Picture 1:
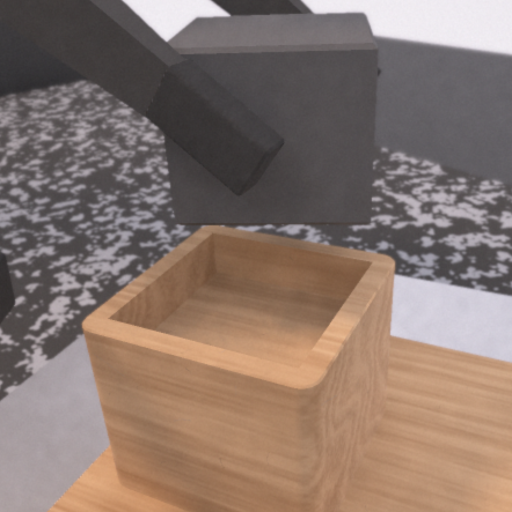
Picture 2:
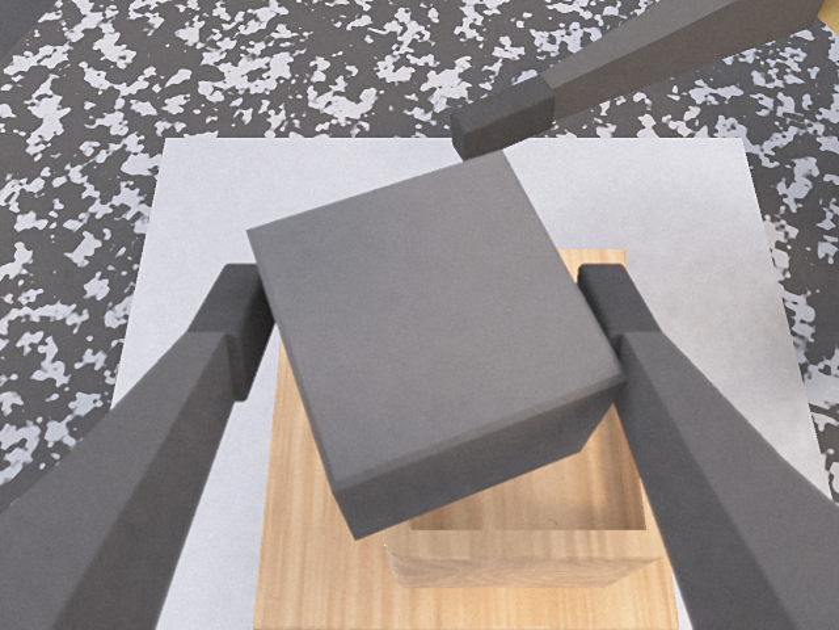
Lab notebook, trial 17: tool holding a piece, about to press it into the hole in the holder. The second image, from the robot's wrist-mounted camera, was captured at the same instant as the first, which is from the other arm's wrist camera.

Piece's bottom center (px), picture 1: [278, 189]
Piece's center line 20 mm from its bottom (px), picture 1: [275, 101]
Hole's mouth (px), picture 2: [521, 416]
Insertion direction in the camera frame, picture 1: [0.04, 0.86, 0.51]

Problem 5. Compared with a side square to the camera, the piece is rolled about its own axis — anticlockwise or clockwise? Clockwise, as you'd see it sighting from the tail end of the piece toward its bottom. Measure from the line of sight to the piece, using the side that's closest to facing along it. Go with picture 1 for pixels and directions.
Clockwise
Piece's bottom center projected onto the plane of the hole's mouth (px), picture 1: [281, 251]

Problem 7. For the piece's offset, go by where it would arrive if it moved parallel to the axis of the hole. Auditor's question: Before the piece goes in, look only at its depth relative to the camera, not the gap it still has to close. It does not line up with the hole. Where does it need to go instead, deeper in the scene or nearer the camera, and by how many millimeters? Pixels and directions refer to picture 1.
Nearer the camera, 16.6 mm

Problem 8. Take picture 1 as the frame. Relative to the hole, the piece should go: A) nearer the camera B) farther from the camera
A
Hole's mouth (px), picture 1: [248, 288]
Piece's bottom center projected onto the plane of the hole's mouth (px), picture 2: [426, 419]
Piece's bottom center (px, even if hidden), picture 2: [426, 390]
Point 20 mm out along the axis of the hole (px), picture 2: [534, 378]

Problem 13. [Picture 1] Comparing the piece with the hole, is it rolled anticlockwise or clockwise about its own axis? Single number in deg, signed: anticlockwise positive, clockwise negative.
+21

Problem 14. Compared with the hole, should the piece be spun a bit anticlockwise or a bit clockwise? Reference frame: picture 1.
clockwise
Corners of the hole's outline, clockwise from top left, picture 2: [411, 317], [618, 317], [646, 530], [409, 530]
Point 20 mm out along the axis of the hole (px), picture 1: [242, 203]
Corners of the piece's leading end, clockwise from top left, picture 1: [210, 162], [358, 160], [365, 224], [180, 225]

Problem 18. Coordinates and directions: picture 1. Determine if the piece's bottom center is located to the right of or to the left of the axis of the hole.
Right

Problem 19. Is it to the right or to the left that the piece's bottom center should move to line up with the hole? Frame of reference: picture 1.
Left

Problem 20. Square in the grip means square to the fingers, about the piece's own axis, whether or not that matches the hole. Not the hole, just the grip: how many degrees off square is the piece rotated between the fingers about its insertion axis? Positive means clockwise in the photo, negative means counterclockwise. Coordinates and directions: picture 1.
-21°
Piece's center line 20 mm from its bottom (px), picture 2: [426, 342]
